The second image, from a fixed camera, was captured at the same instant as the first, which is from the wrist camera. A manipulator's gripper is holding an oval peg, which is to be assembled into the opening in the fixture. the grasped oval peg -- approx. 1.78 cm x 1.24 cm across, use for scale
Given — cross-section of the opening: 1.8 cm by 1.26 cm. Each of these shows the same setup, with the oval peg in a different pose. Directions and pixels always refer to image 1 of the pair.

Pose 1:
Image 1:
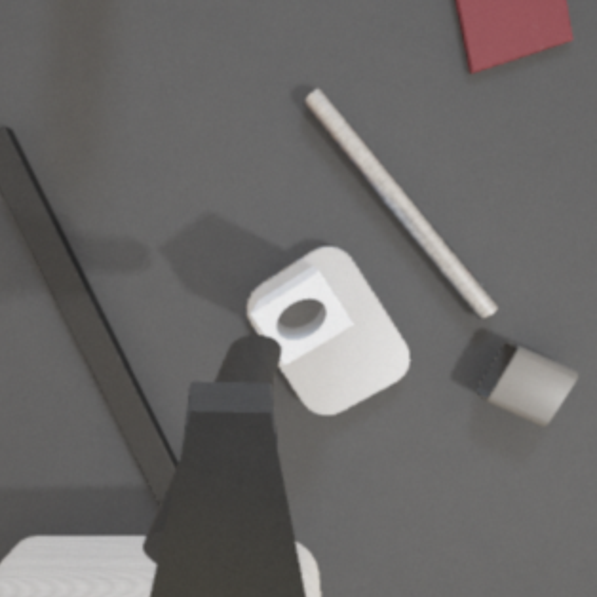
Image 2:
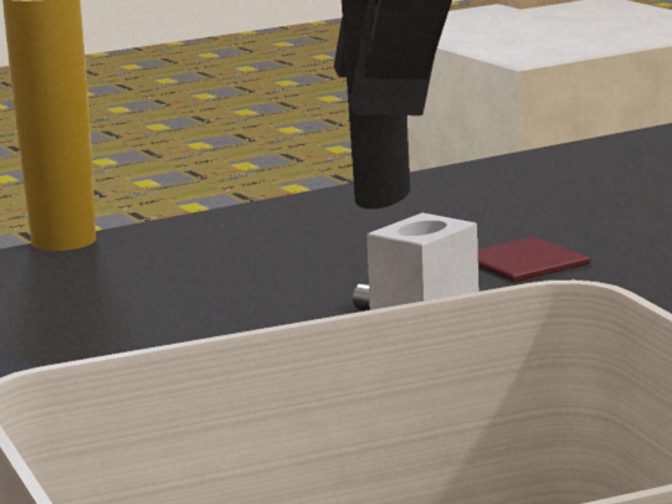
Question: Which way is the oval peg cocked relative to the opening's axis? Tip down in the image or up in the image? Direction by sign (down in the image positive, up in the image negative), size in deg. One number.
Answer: -20

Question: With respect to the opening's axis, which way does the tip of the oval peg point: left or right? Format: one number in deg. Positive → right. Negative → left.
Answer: 6

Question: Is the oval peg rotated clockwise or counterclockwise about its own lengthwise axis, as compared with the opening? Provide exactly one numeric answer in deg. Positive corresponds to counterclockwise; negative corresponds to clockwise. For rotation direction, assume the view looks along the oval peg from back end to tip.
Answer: -16

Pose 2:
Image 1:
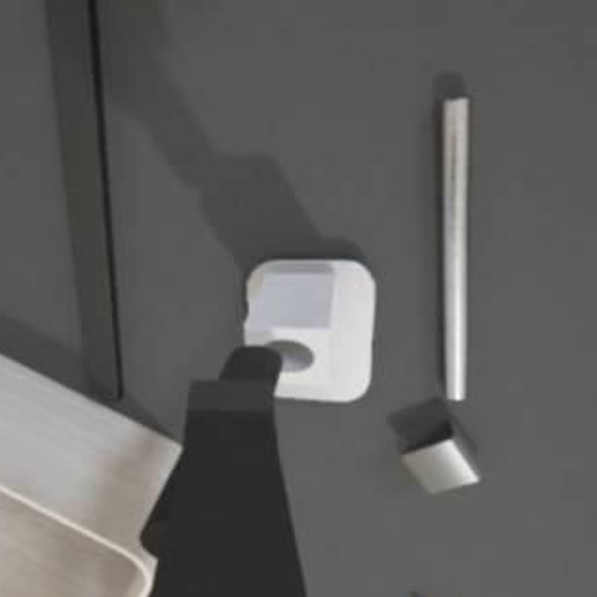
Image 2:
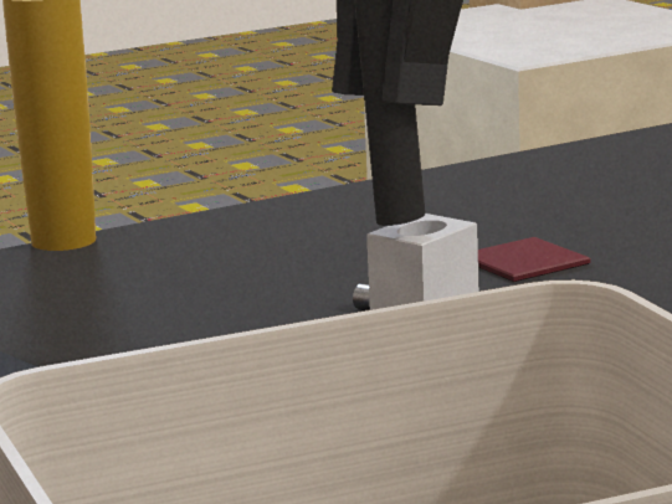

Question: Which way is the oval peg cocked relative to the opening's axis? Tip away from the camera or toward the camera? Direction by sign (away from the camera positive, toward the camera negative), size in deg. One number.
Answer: 4

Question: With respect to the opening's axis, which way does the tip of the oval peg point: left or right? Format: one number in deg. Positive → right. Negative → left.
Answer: 1

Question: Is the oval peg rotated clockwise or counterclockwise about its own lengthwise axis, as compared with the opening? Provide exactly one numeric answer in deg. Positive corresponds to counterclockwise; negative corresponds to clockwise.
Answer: 3

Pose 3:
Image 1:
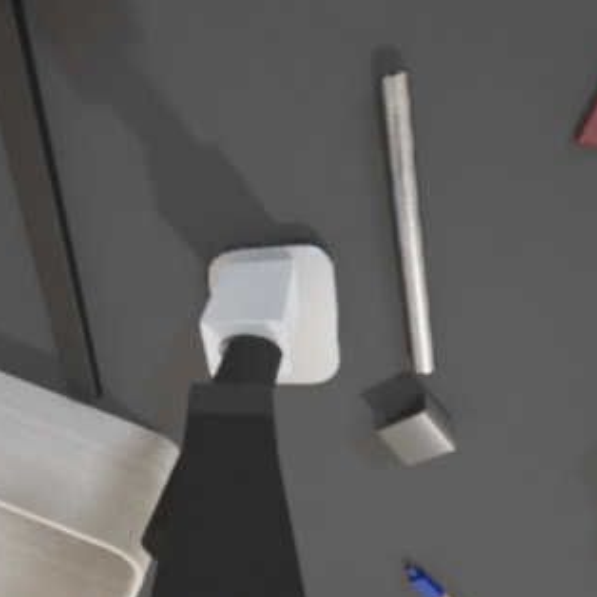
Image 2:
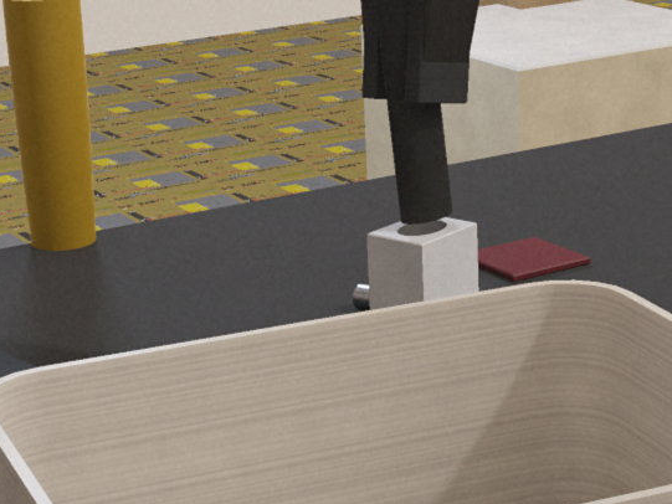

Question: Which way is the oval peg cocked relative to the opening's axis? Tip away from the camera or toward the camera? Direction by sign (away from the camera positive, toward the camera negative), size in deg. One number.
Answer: 3

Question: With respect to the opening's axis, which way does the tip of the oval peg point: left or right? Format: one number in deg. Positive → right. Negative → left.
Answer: 3

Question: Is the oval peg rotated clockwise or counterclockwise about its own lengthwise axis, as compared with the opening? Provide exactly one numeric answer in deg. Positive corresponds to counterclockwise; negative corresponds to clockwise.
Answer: -9

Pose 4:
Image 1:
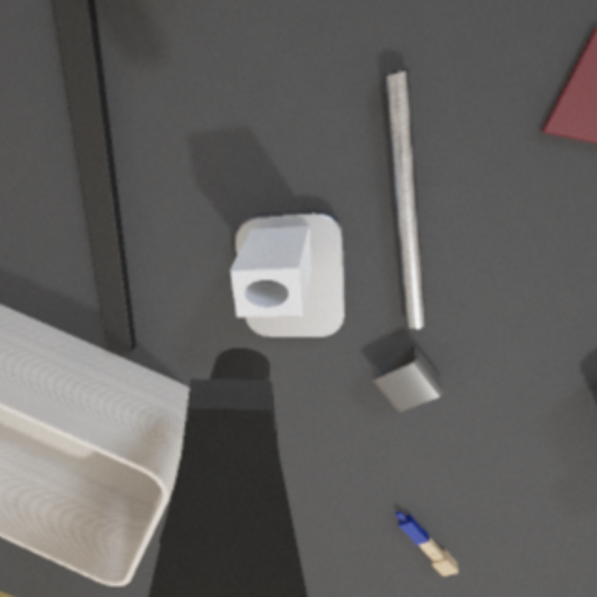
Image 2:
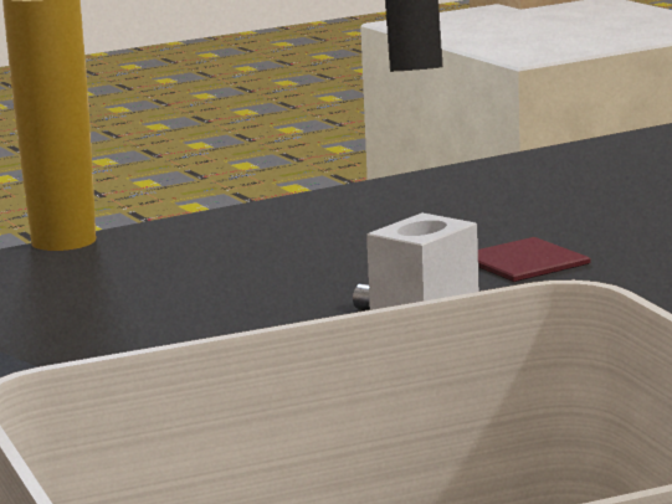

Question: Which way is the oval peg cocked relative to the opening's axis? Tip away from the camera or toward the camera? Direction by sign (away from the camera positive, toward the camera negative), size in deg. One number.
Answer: 10

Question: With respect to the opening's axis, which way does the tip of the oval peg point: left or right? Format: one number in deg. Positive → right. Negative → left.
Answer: -3

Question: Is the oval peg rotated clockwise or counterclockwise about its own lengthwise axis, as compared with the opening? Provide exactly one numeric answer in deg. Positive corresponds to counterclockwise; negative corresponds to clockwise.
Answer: -7

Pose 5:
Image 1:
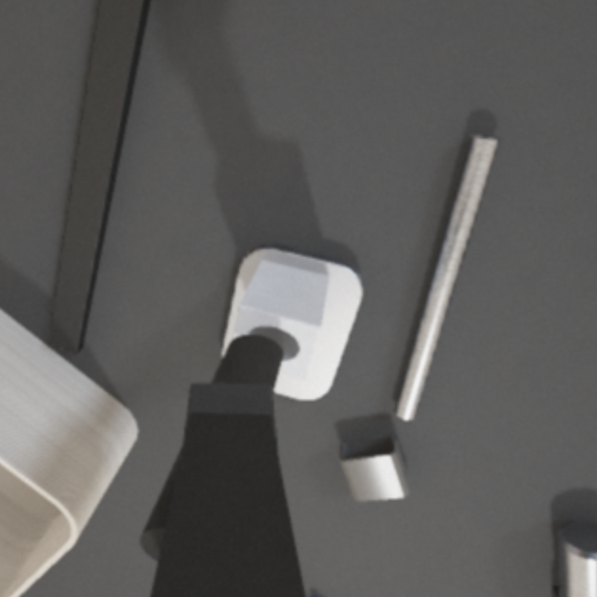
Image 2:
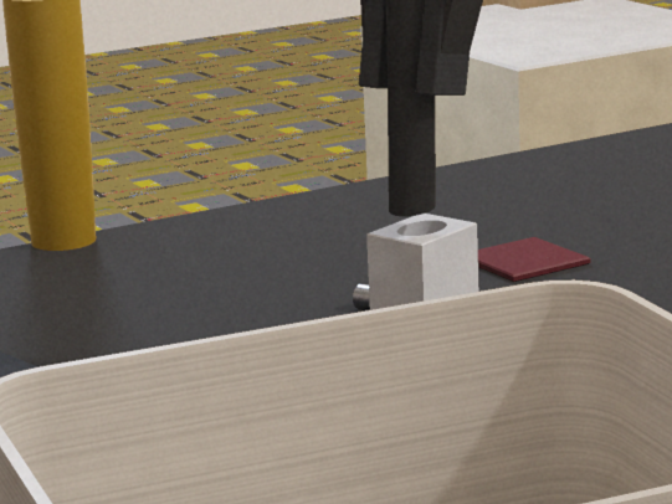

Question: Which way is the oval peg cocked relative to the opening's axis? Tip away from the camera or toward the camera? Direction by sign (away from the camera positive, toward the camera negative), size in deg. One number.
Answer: -2

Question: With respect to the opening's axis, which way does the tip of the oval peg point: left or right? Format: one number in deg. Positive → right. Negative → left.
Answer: 0

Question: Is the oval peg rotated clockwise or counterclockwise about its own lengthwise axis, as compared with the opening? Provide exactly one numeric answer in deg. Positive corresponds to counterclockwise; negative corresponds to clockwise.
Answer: 10
